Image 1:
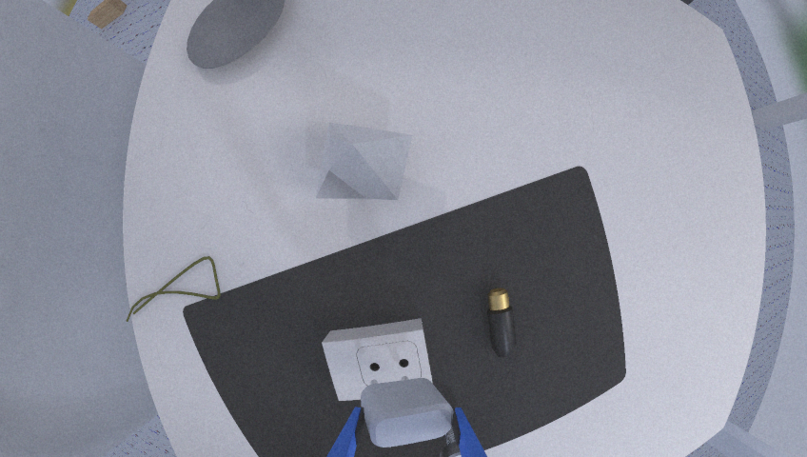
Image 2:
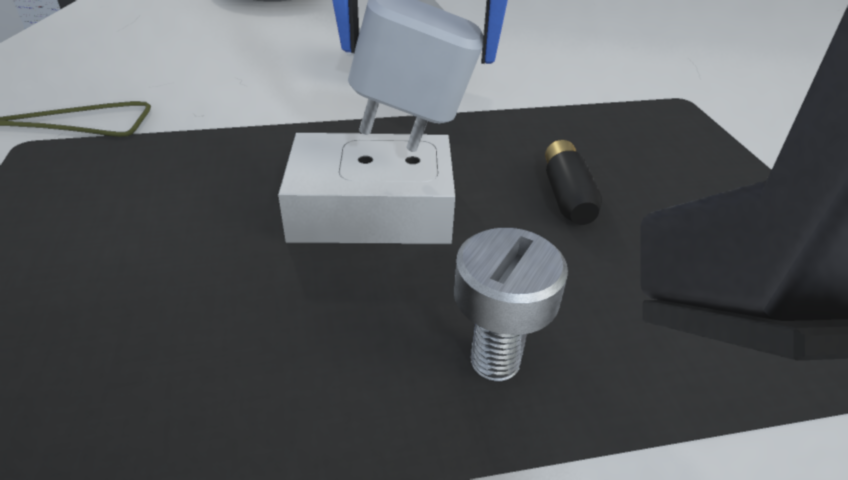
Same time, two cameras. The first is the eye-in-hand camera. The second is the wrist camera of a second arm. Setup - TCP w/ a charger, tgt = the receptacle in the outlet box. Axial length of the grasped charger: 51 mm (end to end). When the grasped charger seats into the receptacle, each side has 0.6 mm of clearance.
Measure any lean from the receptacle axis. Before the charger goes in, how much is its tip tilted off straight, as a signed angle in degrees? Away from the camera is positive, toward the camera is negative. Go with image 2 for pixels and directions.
+2°
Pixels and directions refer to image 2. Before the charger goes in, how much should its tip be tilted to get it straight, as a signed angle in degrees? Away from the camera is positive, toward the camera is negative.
-2°
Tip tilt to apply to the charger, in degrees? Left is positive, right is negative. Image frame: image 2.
-16°
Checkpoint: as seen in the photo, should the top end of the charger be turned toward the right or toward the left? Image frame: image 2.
left
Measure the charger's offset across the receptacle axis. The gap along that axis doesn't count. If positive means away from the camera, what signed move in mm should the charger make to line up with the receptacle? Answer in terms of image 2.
+5 mm
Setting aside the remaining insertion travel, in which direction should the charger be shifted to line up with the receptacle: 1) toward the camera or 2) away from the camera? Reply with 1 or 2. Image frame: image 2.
2
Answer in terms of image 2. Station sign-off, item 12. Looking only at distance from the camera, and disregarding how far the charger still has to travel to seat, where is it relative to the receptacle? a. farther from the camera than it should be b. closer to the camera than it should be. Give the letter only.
b
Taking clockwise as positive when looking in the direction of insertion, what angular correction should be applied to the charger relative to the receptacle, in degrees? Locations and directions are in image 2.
-10°
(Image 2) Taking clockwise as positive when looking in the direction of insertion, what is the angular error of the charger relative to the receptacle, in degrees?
10°
